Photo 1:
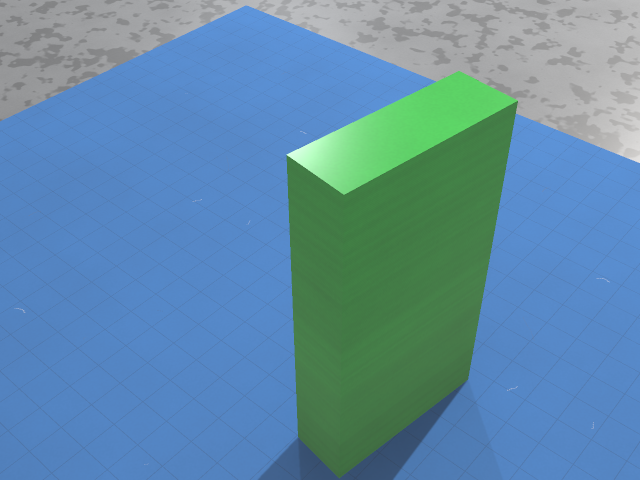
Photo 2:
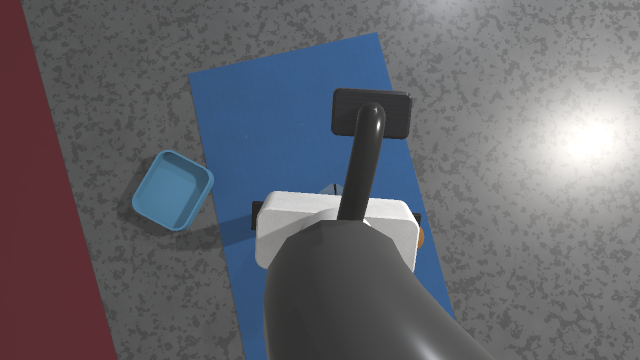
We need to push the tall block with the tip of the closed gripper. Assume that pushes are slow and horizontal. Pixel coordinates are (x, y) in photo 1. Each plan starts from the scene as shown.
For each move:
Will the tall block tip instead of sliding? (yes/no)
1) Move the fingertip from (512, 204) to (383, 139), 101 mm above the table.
yes
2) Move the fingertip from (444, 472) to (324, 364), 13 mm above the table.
no
